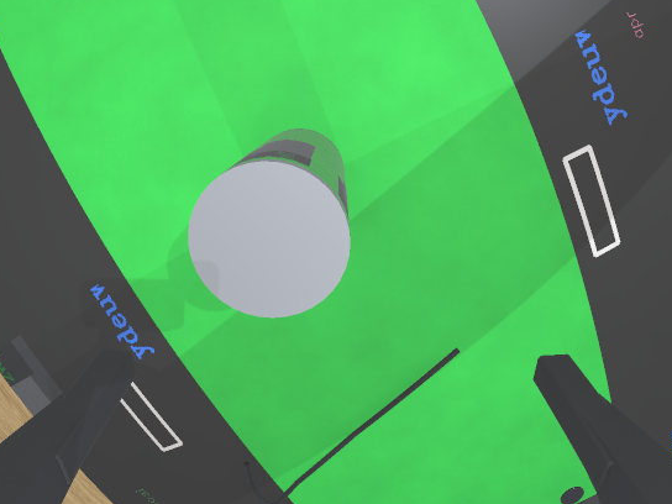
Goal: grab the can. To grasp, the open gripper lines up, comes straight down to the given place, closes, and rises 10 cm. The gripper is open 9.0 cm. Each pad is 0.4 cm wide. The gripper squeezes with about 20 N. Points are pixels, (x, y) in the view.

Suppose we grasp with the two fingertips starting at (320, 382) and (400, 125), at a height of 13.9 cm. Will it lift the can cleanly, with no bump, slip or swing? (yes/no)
no
